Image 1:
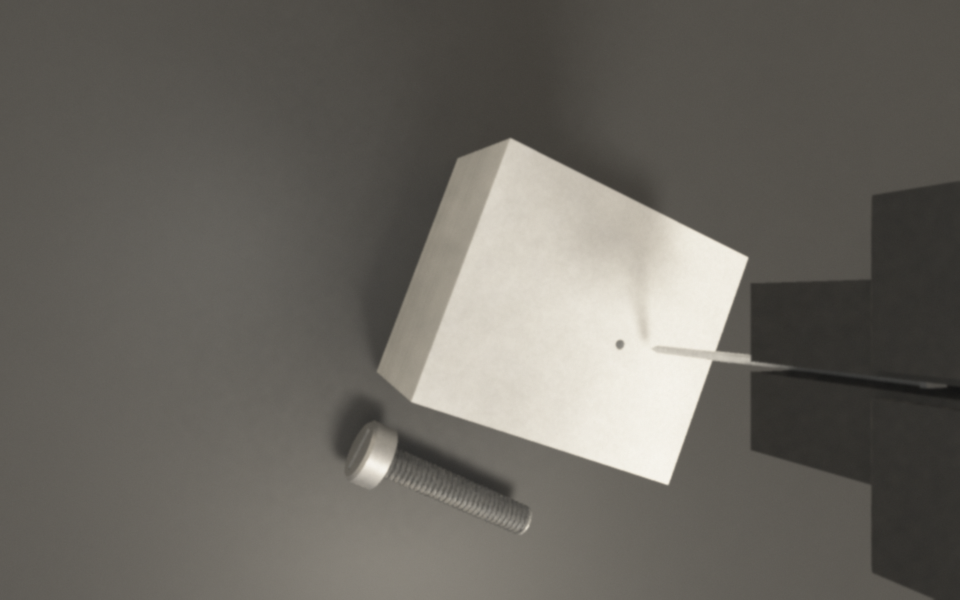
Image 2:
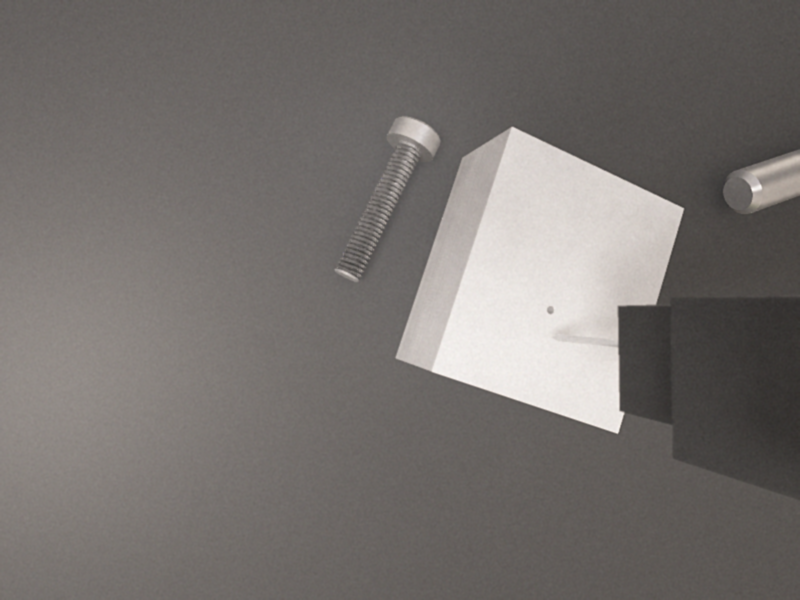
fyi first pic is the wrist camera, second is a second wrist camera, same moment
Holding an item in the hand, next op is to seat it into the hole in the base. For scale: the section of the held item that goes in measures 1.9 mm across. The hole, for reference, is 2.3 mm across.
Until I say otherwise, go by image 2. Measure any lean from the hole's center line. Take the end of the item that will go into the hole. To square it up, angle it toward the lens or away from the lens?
Away from the lens

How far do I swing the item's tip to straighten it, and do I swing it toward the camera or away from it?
4°, away from the camera

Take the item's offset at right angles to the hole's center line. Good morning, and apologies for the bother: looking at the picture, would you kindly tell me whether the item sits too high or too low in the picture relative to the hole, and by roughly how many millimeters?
Too low, by 7.1 mm
